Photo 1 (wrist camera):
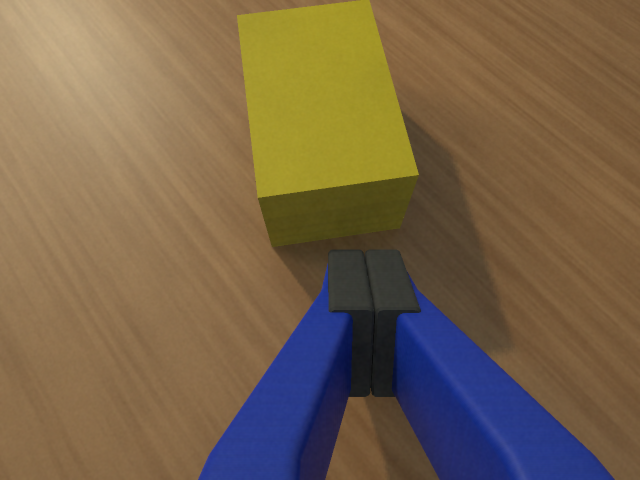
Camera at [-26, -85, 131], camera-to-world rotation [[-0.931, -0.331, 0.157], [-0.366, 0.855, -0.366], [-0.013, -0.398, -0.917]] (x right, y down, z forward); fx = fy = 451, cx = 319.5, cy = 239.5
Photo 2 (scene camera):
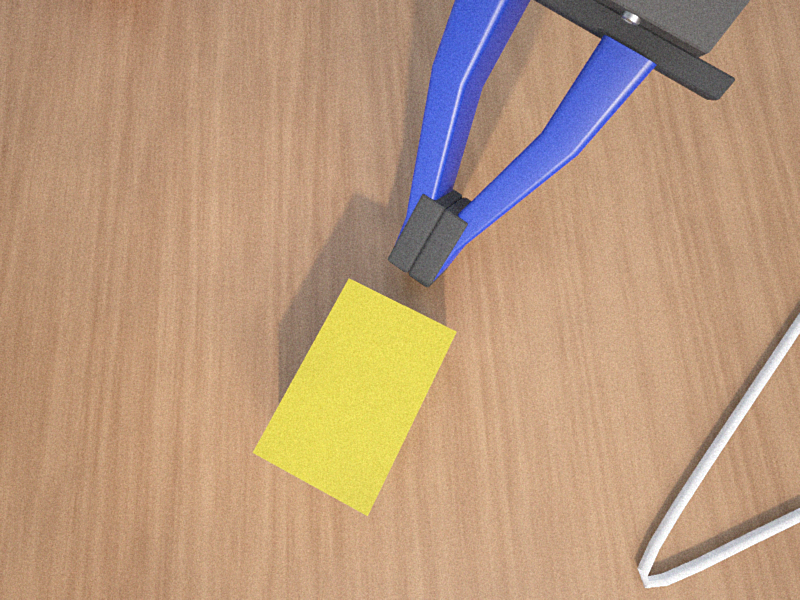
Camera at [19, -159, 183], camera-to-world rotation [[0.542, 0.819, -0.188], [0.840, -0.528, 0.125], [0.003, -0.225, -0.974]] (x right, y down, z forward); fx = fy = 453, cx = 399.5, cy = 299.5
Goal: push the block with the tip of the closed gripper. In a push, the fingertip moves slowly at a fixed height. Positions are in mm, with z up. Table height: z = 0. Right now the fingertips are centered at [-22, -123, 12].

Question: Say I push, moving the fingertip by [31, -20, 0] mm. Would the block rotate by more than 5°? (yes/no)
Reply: yes

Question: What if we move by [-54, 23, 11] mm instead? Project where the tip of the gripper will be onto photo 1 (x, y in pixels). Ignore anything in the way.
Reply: [571, 456]

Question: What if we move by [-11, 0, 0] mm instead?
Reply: [401, 302]

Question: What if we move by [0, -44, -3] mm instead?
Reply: [408, 165]
